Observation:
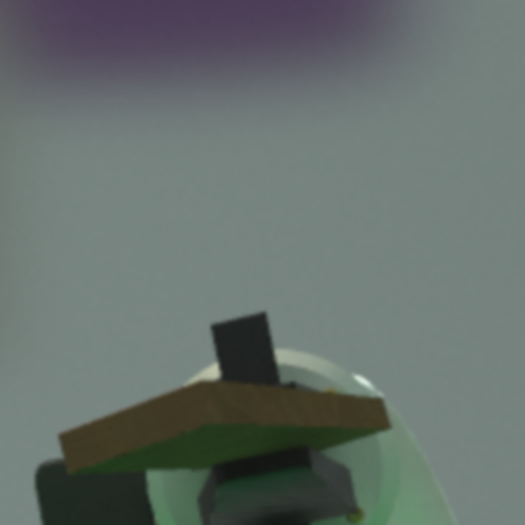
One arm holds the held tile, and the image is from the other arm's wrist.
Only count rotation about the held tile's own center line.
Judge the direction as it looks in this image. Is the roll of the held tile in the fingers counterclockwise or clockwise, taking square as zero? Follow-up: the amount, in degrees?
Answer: 4.6° counterclockwise
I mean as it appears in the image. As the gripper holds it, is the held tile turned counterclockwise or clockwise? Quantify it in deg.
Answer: 4.6° counterclockwise
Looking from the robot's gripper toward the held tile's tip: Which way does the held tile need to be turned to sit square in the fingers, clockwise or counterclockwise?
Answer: Counterclockwise
